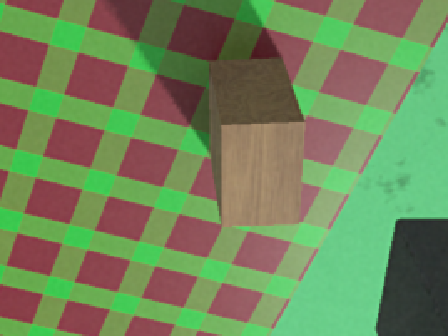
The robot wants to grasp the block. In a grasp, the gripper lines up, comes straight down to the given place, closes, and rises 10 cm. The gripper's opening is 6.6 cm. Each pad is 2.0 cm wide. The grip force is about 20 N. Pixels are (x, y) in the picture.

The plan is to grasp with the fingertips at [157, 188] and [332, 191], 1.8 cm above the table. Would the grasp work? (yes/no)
yes
